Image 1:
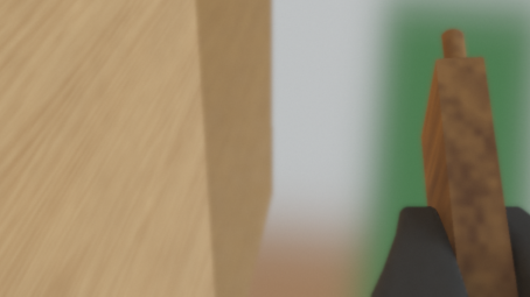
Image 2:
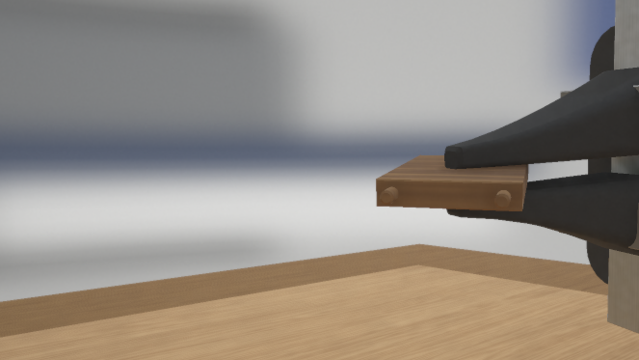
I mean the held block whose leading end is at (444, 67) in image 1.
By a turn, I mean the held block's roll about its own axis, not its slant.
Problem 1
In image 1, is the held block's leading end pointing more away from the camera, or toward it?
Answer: away
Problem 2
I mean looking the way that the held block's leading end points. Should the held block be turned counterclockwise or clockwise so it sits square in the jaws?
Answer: clockwise
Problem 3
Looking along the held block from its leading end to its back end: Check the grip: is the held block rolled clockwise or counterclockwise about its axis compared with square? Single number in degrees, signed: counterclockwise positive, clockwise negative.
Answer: -2
